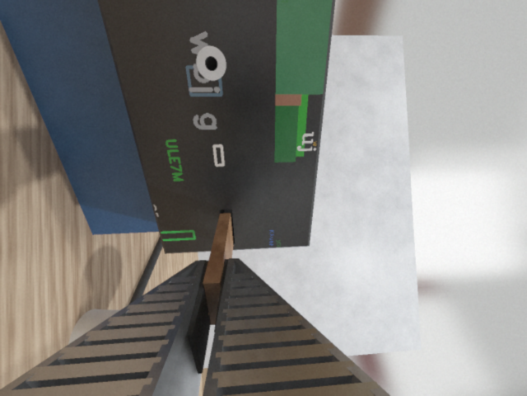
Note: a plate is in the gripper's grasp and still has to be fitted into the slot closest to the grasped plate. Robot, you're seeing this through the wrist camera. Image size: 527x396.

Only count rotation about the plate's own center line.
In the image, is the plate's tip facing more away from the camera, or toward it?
away
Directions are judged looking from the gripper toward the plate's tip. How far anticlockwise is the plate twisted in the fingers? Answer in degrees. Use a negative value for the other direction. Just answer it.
0
